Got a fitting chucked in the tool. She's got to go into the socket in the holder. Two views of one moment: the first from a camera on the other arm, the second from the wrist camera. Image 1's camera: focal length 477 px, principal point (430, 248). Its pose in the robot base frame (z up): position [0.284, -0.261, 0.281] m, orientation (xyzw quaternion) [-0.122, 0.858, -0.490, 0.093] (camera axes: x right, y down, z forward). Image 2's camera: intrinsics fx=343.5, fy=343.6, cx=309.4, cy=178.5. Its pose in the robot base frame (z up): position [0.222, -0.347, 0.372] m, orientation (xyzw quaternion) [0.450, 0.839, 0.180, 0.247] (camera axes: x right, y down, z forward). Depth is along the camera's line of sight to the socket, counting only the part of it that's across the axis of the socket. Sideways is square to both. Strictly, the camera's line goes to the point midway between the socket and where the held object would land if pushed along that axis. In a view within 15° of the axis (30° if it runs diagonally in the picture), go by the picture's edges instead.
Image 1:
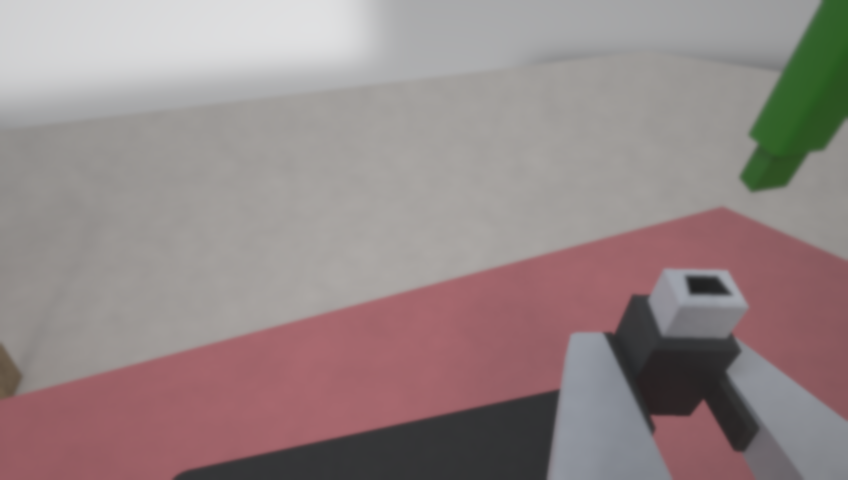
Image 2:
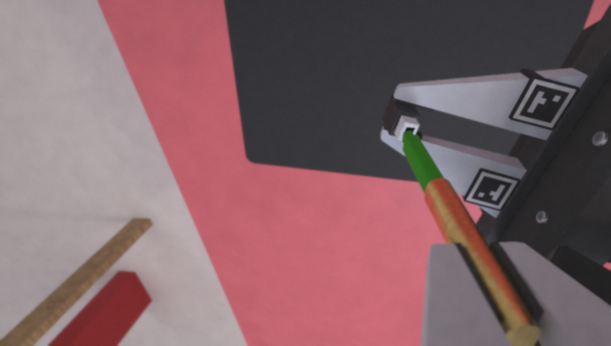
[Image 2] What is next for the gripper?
Roll the fitting 15 degrees clockwise, as seen from its back end. Move the fitting 1.2 mm right and 5.5 mm to the far side. Then guide it straight in.
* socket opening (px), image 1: (706, 285)
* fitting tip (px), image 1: (759, 183)
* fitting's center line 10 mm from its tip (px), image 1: (813, 97)
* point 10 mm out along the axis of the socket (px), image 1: (745, 220)
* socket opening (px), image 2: (408, 132)
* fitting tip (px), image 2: (406, 136)
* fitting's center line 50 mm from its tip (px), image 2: (462, 237)
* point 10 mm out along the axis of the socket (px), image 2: (414, 145)
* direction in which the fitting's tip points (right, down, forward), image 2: [-0.01, -0.55, 0.84]
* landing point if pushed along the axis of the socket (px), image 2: (399, 122)
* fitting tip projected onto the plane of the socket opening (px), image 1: (715, 257)
